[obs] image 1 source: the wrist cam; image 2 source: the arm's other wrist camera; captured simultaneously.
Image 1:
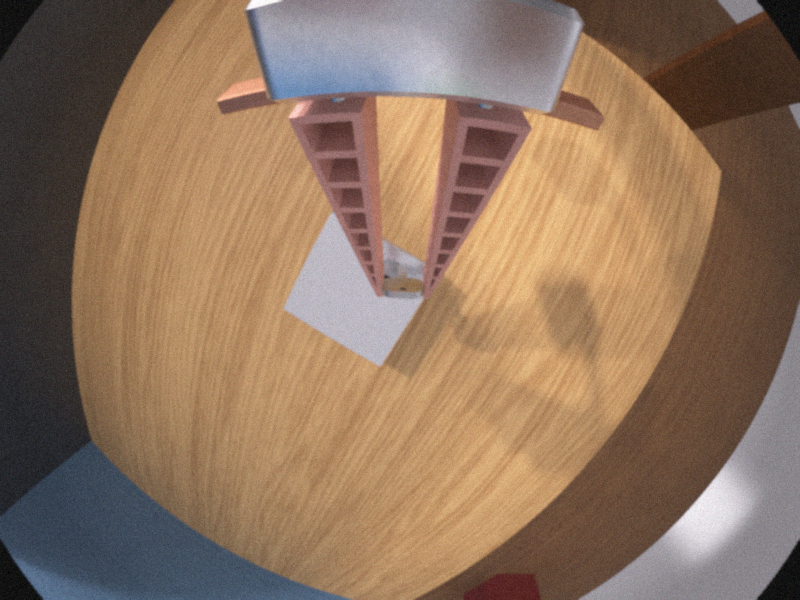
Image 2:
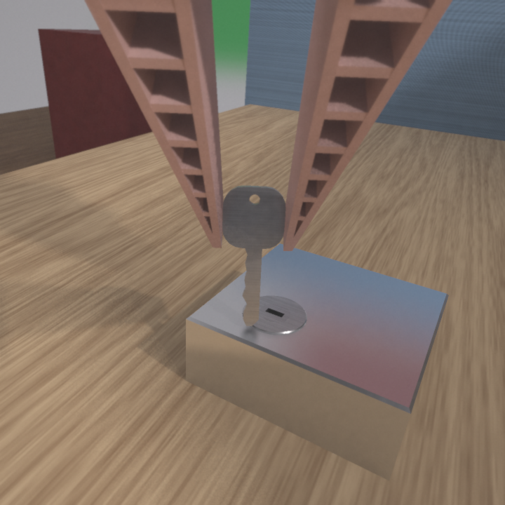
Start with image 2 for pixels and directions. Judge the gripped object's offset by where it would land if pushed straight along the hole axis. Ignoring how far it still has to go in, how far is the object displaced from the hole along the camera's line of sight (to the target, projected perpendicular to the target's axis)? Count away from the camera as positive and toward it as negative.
-11.0 mm

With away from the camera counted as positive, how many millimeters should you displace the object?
11.0 mm

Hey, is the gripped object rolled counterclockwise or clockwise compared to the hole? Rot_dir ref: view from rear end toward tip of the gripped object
counterclockwise

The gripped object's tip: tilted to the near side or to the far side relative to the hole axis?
near side

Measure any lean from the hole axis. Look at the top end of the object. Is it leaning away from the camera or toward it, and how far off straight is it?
Away from the camera, 11 degrees

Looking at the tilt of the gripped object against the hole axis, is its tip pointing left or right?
right
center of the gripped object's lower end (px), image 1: (404, 265)
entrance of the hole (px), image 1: (388, 278)
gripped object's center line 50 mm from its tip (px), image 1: (402, 290)
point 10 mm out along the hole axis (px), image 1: (387, 280)
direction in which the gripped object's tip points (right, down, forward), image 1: [0.03, -0.40, 0.92]
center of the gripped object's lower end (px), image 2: (249, 324)
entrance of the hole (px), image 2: (274, 312)
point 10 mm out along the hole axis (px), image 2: (277, 293)
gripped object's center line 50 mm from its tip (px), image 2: (254, 204)
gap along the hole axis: 0.05 cm
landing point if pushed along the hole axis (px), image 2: (249, 325)
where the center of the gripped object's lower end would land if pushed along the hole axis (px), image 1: (404, 265)
